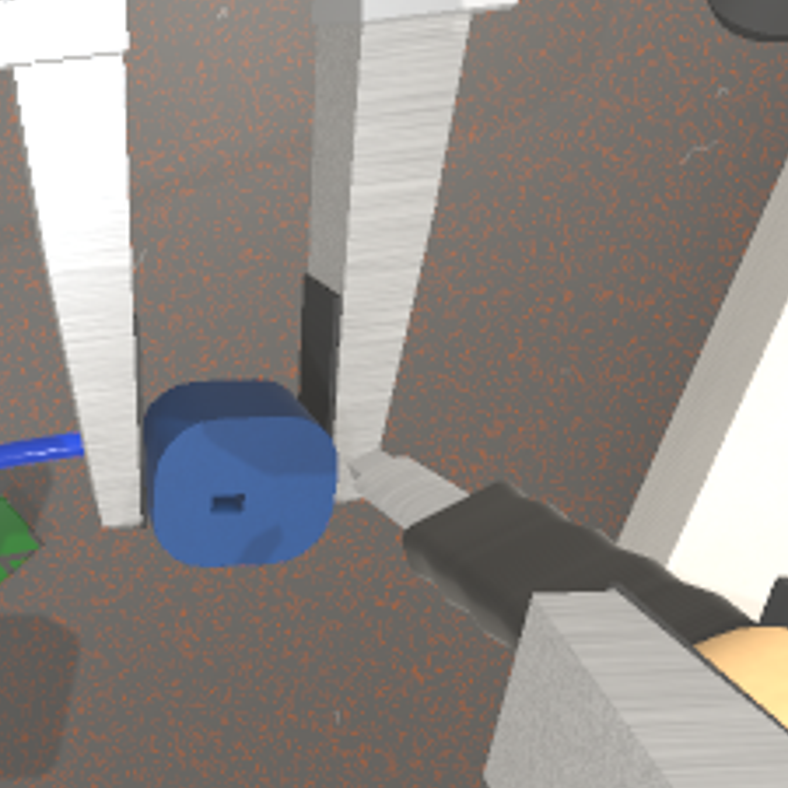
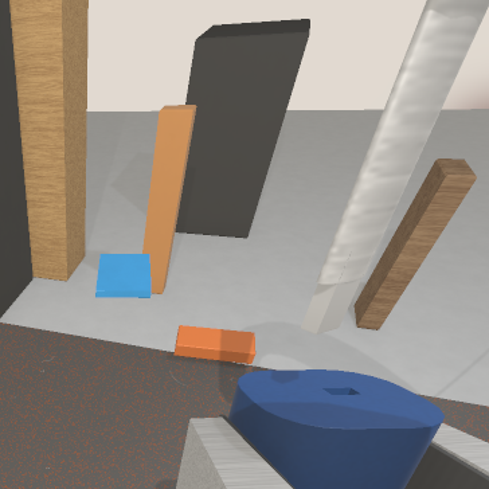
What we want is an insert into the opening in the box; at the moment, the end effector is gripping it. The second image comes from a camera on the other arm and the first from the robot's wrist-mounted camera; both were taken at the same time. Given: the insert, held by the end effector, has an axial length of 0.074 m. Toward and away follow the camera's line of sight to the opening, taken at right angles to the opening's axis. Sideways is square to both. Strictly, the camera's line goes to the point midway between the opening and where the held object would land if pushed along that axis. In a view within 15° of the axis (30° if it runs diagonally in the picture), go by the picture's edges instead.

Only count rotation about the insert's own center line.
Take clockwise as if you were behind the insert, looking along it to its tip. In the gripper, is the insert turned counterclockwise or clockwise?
counterclockwise
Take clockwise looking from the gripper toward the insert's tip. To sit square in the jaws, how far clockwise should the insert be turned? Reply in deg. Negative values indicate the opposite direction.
+26
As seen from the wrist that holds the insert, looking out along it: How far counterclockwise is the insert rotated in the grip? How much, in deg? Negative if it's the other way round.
+26
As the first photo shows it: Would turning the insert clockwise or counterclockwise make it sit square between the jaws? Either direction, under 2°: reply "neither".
clockwise
